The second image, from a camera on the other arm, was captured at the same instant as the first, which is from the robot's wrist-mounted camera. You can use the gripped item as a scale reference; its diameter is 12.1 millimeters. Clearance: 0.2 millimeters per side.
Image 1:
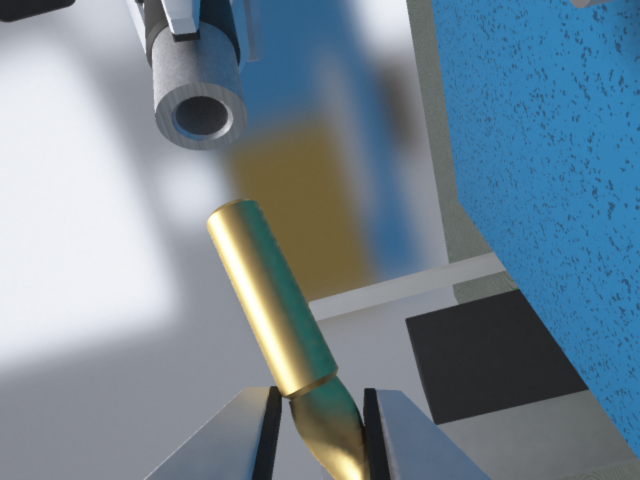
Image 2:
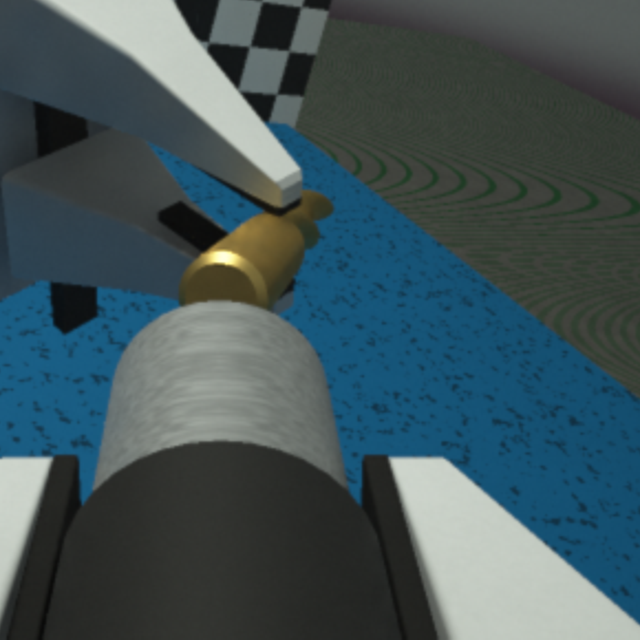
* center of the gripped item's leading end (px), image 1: [231, 210]
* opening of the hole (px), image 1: [202, 119]
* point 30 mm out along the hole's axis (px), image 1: [215, 219]
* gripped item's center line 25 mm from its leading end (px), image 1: [279, 315]
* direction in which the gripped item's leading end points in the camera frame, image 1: [-0.44, -0.86, 0.24]
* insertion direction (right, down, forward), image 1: [-0.22, -0.84, 0.49]
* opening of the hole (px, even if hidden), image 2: [219, 398]
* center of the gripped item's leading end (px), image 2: [220, 299]
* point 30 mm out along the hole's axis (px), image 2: [218, 269]
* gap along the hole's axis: 28.3 mm
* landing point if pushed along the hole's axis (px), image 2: [222, 428]
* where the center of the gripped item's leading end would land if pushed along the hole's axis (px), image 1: [217, 118]

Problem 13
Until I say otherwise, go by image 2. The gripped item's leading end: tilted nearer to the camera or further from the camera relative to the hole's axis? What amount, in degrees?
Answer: 14.6 degrees nearer

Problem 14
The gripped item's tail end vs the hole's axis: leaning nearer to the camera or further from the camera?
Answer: further

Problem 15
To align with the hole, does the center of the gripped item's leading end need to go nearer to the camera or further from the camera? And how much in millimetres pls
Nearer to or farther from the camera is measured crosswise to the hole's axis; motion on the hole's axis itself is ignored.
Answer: 3.5 mm nearer

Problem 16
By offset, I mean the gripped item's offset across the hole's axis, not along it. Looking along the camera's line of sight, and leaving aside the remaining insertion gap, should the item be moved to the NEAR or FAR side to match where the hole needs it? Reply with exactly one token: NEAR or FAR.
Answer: NEAR

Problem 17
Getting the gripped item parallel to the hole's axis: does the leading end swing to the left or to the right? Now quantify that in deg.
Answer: 12.5 degrees right
